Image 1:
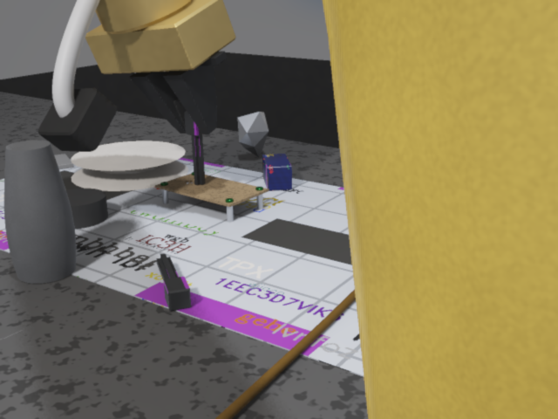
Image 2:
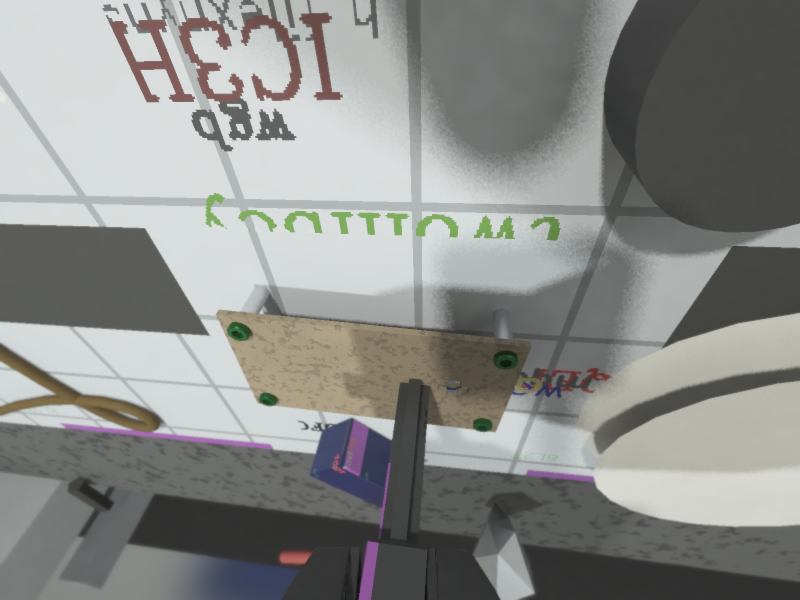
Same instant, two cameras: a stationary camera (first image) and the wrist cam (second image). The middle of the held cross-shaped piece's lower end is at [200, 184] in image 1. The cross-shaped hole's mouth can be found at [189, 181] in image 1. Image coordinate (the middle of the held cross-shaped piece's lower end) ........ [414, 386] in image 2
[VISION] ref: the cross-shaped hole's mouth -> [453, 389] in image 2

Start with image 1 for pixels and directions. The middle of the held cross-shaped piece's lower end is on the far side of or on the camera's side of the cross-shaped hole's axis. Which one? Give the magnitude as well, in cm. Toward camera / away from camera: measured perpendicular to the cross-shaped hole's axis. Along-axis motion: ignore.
0.83 cm to the camera's side

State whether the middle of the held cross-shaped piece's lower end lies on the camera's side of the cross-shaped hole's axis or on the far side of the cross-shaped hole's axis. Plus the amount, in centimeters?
0.83 cm to the camera's side

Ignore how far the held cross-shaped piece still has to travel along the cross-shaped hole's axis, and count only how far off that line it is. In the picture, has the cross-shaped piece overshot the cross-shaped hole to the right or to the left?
It has overshot to the right.

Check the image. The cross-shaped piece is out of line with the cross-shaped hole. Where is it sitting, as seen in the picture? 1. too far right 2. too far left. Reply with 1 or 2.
1
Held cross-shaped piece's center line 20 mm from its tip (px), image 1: [198, 161]
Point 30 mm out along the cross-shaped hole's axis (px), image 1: [187, 147]
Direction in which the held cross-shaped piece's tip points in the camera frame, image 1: [0.02, 0.94, 0.34]
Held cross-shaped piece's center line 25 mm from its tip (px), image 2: [406, 467]
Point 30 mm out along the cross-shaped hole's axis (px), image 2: [450, 492]
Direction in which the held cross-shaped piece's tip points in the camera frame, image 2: [0.12, -0.69, 0.71]
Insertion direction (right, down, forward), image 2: [0.12, -0.69, 0.71]
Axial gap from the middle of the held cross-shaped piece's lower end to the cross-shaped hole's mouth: 0.02 cm
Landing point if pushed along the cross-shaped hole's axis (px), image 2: [414, 385]
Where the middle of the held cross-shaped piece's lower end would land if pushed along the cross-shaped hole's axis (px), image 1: [200, 184]
